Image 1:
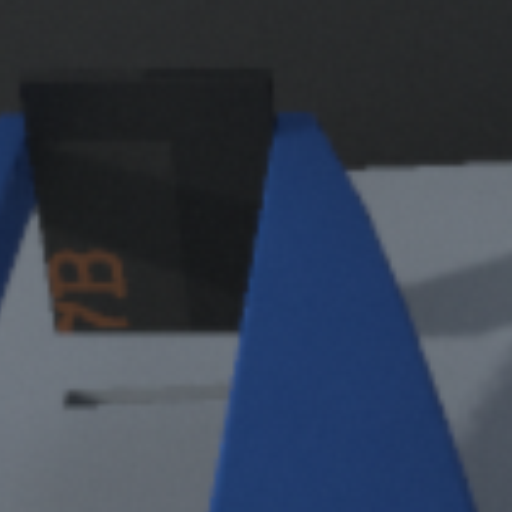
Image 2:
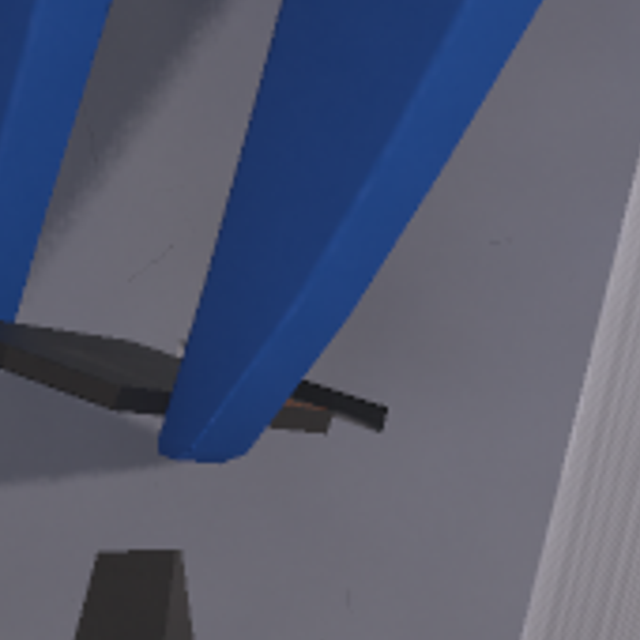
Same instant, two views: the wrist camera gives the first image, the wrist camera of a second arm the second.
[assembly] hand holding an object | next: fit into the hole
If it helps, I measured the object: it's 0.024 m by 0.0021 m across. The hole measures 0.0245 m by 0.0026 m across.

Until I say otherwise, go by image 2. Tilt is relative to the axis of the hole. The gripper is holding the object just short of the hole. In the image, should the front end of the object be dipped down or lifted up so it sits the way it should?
up
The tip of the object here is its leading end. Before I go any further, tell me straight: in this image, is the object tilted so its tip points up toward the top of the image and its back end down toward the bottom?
No
